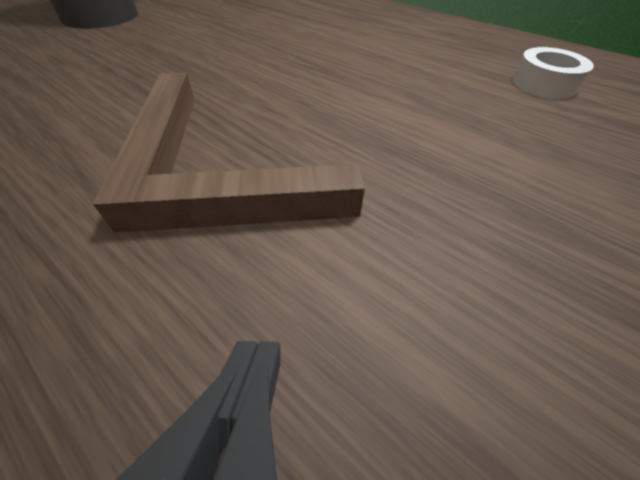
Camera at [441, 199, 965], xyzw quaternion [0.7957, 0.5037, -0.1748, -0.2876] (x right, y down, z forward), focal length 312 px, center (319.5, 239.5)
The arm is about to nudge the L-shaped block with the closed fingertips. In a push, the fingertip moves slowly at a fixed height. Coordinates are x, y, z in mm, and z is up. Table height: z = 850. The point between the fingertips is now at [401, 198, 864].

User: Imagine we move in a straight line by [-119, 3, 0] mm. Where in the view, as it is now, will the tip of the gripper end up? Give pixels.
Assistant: [193, 151]

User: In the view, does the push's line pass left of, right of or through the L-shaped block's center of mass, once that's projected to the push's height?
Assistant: Through it

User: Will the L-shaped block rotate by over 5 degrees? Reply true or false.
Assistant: false
